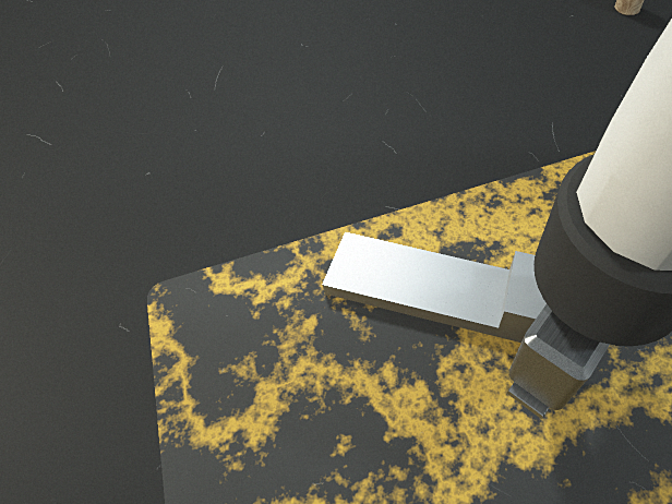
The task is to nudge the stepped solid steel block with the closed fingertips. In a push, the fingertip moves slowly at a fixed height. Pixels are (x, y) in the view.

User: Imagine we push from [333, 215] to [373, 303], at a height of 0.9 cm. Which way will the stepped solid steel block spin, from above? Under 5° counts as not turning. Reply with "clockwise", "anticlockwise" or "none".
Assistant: anticlockwise

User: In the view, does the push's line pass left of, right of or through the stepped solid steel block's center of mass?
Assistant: Left of it

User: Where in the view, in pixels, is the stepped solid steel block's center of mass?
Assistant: [462, 289]

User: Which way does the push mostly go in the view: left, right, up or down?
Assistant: down
